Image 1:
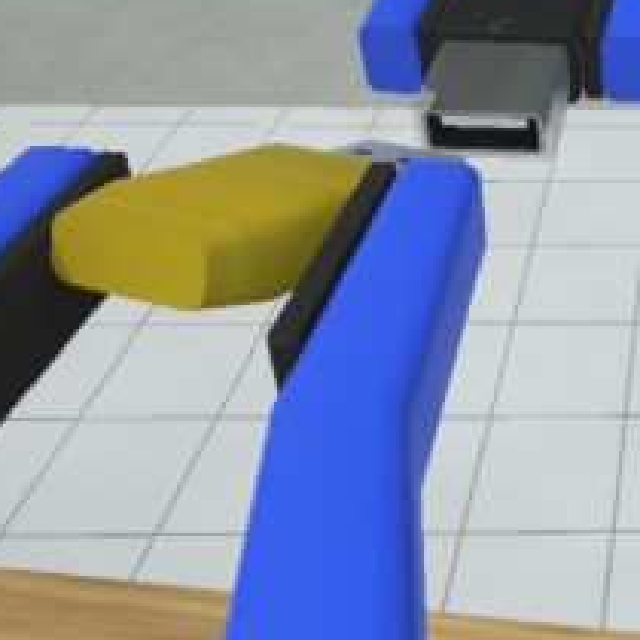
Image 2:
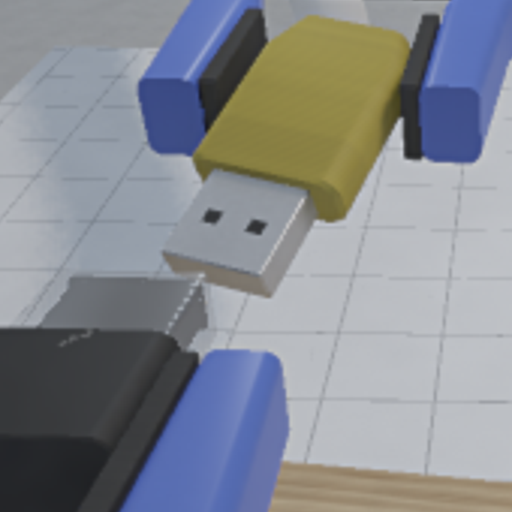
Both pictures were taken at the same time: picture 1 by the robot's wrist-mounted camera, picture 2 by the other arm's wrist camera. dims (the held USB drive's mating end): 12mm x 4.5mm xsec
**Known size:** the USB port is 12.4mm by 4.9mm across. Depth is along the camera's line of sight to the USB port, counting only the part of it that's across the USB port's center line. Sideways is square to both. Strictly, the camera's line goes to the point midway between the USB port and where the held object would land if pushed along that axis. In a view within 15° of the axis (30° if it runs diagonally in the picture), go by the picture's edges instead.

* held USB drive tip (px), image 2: (215, 276)
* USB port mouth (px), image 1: (483, 132)
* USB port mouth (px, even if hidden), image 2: (138, 303)
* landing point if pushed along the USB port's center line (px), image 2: (196, 306)

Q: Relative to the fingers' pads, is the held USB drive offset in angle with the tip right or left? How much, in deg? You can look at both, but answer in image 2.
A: 16° left

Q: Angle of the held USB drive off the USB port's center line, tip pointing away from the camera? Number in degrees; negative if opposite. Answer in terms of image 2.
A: 32

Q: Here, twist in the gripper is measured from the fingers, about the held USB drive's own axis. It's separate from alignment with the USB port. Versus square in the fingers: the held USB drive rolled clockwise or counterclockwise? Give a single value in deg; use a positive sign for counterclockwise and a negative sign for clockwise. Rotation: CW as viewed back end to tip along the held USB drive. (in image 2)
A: -4
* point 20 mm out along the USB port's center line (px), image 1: (437, 258)
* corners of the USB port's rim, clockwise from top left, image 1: (425, 113), (537, 117), (540, 151), (430, 147)
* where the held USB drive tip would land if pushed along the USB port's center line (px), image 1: (431, 132)
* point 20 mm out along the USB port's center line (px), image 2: (199, 217)
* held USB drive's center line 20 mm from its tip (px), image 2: (297, 139)
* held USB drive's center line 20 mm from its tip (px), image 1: (286, 209)
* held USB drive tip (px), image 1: (415, 168)

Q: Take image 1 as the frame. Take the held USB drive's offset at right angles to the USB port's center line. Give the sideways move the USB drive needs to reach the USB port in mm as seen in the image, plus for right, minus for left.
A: +5 mm

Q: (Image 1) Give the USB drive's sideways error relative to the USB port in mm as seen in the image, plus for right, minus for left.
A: -5 mm
